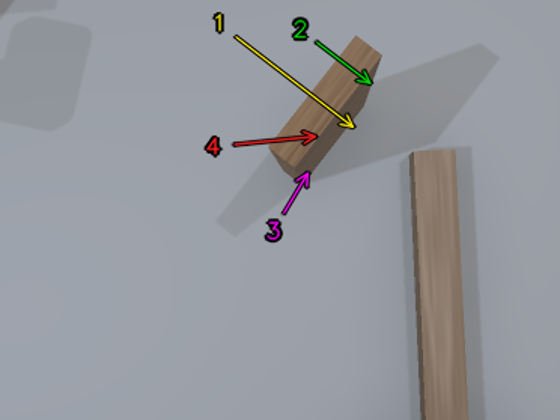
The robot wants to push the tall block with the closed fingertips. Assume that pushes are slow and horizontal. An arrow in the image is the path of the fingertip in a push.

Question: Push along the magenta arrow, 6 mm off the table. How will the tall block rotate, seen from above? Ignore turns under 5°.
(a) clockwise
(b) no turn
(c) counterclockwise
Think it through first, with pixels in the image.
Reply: The push goes from (283, 213) to (307, 173).
In the image, it goes mostly up.
The center of mass is at (324, 123). Projected to the push's height, it's at (323, 137).
The push's line passes through the center of mass.
Pushing up, through the center of mass, slides it with almost no turn.
Answer: b
